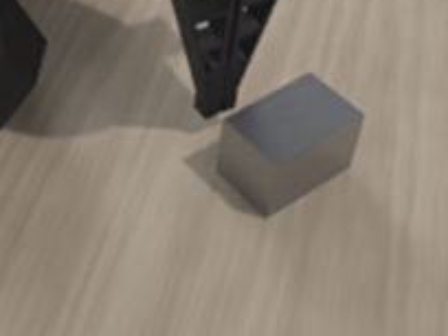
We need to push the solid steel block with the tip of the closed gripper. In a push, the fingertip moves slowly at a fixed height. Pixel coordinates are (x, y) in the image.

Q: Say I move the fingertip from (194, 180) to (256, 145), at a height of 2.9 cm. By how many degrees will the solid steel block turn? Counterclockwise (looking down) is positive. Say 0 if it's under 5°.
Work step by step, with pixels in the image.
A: In the image, it goes mostly right.
The center of mass is at (288, 143). Projected to the push's height, it's at (292, 125).
The push's line passes through the center of mass.
Pushing right, through the center of mass, slides it with almost no turn.
Answer: 0
